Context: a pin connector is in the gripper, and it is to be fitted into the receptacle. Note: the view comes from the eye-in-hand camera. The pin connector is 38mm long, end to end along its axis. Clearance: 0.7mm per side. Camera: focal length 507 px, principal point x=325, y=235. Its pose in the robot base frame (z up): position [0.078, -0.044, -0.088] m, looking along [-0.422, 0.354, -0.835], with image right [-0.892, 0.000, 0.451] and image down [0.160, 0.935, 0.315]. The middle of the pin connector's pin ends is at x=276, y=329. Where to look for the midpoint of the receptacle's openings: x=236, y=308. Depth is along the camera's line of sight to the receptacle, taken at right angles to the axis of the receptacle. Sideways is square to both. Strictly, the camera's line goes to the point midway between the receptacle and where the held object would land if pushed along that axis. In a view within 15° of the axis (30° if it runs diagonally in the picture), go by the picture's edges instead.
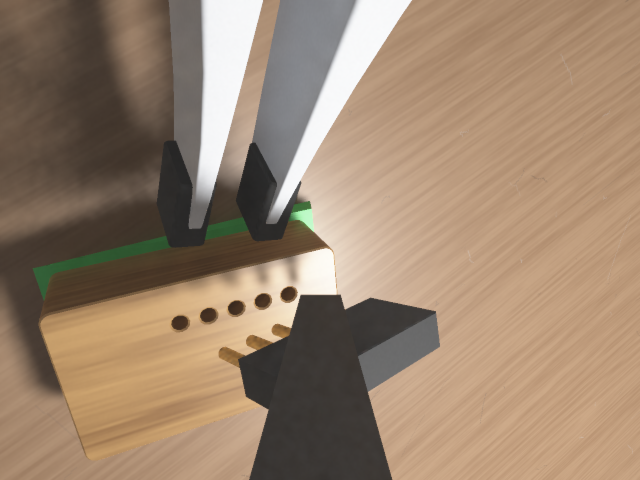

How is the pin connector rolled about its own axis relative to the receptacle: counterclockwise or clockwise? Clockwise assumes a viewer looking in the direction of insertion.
clockwise
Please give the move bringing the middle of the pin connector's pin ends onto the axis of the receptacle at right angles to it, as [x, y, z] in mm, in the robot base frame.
[7.3, 0.5, -0.7]
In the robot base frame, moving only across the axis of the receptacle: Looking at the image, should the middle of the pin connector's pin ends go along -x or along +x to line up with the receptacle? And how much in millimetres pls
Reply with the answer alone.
7.3 mm +x
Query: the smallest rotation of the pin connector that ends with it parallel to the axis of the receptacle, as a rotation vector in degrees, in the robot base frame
[-13, 19, 1]
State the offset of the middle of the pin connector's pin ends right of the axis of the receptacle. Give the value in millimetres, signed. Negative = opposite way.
7.1
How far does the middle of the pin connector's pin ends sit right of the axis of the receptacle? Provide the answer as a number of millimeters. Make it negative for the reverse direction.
7.1
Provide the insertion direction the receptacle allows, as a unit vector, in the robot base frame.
[-0.09, -0.01, -1.00]
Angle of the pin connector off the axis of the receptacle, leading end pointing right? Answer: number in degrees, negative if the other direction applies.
-23
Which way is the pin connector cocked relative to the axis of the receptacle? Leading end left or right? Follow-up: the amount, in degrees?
23 deg left
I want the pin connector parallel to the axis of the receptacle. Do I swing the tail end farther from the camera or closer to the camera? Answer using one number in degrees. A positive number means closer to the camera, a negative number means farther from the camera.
-6
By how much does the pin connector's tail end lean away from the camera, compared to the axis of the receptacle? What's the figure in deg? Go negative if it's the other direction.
-6
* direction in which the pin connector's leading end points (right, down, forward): [-0.64, -0.05, 0.76]
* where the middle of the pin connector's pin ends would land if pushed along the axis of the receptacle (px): x=261, y=302
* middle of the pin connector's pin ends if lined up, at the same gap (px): x=249, y=336
